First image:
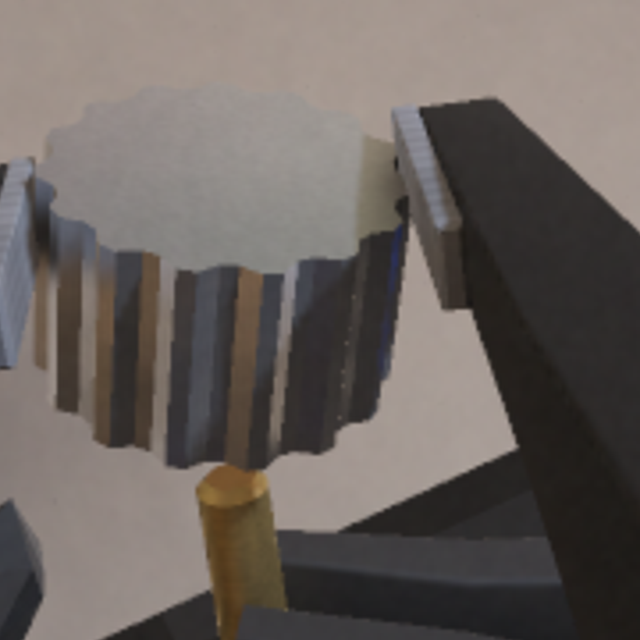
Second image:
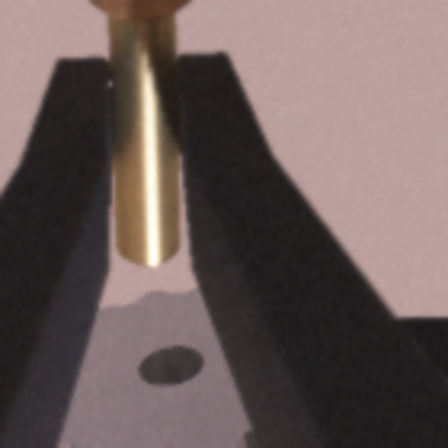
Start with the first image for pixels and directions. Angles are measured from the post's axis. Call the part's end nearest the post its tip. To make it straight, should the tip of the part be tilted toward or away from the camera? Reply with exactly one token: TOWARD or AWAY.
TOWARD
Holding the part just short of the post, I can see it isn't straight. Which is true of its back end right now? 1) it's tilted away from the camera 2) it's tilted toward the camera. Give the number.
2
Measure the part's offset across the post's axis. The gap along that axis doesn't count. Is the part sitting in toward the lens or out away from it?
in
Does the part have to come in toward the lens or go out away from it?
out
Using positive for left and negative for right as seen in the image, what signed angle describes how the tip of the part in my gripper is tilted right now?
11°
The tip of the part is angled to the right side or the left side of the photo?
It is angled to the left side.
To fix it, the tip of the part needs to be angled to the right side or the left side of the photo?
It needs to be angled to the right side.
